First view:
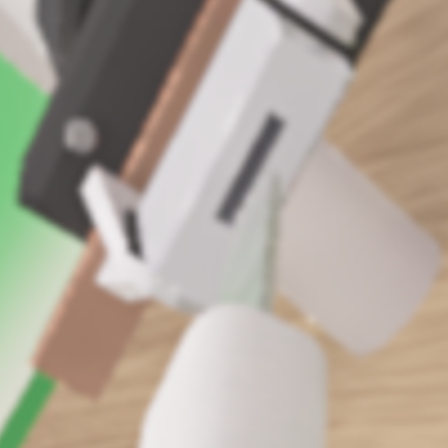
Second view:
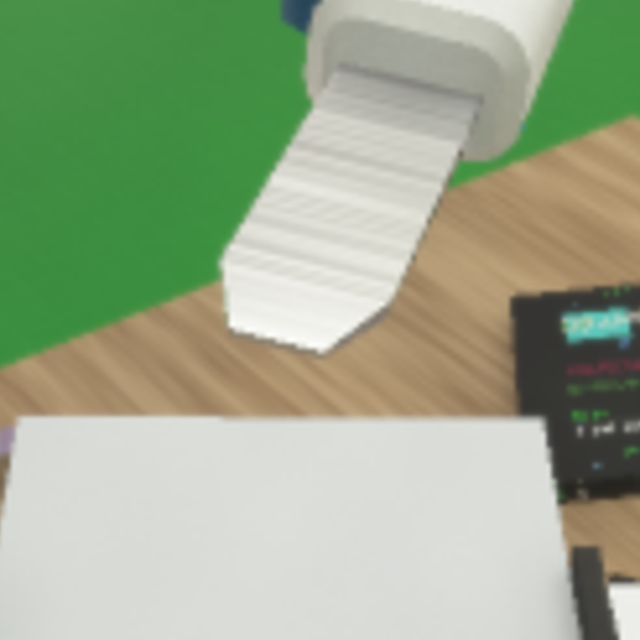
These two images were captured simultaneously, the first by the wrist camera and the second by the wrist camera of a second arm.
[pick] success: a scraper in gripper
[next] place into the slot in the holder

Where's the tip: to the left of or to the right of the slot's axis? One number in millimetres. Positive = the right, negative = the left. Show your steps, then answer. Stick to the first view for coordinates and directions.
Tip at [255, 194], slot at [249, 170]
Gap along the axis ≈ 14.5 mm
Pushed straight in, it lands at [245, 170]
Its miss has a component of 4.4 px to the left
Scale that way ≈ 7.71 px/mm
Offset = 4.4 / 7.71 = 0.6 mm
=> -0.6
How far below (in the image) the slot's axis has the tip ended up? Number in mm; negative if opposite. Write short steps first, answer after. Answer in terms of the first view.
Tip at [255, 194], slot at [249, 170]
Gap along the axis ≈ 14.5 mm
Pushed straight in, it lands at [245, 170]
Its miss has a component of 0.7 px toward the top of the picture
Scale that way ≈ 8.34 px/mm
Offset = 0.7 / 8.34 = 0.1 mm
=> -0.1
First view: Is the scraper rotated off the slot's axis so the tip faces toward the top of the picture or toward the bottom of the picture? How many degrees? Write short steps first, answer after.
Tip at [255, 194]
30 mm back along its center line: [242, 323]
If it were straight, that would be at [281, 254]
The difference has a component of 70.5 px toward the bottom of the picture
At about 9.56 px/mm, that's 70.5 / 9.56 = 7.4 mm
Its tail end leans asin(7.4 / 30) = 14° that way, so its tip points toward the top of the picture
=> Up, 14°
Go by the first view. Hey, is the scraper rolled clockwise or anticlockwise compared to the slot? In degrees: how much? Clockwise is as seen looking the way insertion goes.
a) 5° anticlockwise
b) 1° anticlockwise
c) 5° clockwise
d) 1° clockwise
a
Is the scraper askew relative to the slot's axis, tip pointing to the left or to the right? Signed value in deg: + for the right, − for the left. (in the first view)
8
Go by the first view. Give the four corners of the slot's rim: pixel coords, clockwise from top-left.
[269, 110], [287, 122], [230, 228], [213, 217]
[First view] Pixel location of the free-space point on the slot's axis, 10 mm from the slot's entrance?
[256, 186]
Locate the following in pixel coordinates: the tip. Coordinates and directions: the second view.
[275, 343]
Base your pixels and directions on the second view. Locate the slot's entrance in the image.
[272, 471]
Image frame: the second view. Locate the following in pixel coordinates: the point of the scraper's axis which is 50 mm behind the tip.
[427, 56]
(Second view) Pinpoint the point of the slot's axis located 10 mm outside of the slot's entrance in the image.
[272, 385]
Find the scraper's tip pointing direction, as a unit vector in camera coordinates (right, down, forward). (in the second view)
[-0.19, 0.64, -0.75]
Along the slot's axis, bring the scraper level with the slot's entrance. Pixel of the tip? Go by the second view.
[275, 465]
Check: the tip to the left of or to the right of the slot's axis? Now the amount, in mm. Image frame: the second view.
Right, 0.2 mm
